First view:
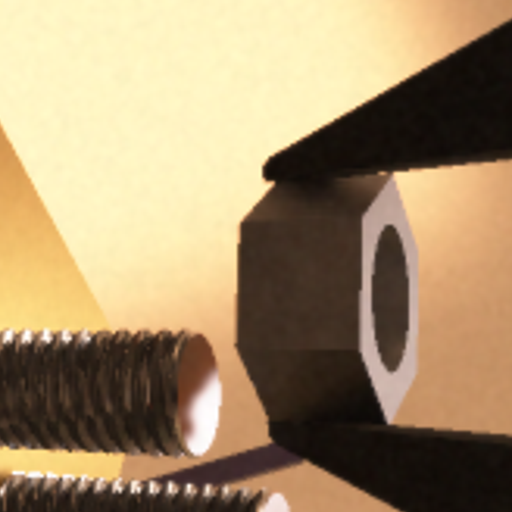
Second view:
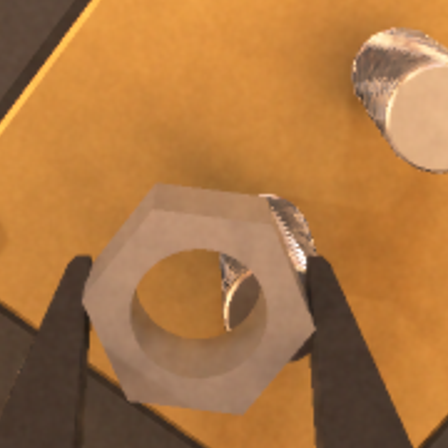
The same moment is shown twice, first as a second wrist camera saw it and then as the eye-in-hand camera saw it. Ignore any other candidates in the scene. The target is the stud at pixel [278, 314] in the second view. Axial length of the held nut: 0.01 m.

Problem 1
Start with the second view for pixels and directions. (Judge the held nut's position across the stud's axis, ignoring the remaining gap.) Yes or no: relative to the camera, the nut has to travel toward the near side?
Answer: No

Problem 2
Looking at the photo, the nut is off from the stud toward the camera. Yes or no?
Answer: Yes

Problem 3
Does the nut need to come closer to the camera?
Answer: No.

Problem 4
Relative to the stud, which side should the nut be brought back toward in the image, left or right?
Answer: Right

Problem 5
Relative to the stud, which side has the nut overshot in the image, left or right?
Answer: Left

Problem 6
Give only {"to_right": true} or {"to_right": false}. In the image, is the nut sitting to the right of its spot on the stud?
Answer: {"to_right": false}
